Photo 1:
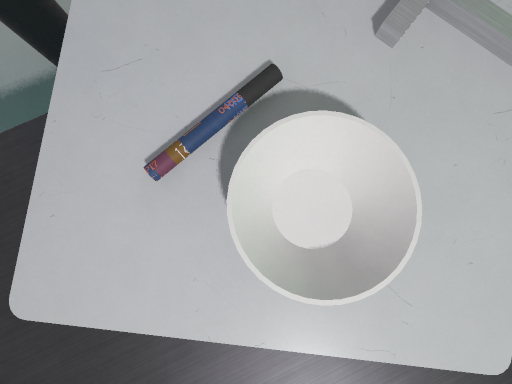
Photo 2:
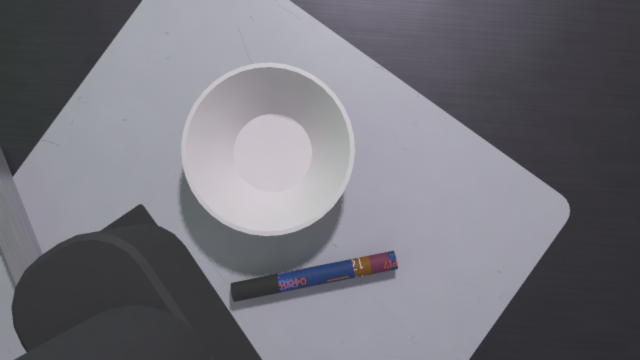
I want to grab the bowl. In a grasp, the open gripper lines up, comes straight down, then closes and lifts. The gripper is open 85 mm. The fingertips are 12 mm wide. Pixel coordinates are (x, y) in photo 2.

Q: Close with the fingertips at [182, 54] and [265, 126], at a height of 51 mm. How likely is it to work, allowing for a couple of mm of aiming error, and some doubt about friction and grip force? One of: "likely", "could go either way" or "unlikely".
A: unlikely
